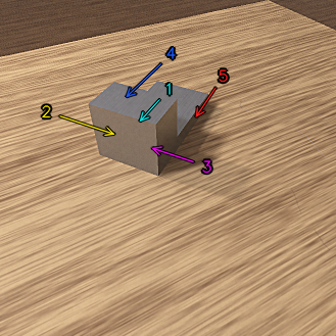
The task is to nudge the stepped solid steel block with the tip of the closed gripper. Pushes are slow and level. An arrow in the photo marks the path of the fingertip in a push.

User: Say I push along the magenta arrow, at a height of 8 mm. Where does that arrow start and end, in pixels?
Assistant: From [193, 161] to [153, 148]

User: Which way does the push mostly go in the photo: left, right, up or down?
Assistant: left

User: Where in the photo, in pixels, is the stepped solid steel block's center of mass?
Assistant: [148, 121]

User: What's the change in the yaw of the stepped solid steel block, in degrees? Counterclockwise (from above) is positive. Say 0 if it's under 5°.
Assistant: -7
